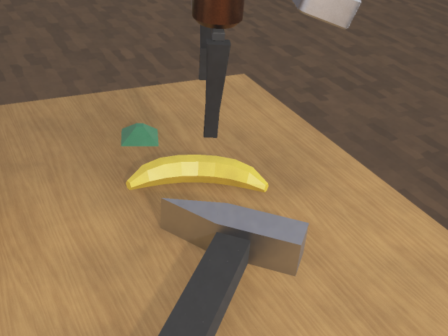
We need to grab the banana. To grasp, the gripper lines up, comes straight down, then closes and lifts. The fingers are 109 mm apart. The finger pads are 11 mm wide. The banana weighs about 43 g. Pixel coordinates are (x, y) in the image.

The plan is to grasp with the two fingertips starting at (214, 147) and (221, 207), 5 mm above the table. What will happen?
It's held firmly, and lifts cleanly.
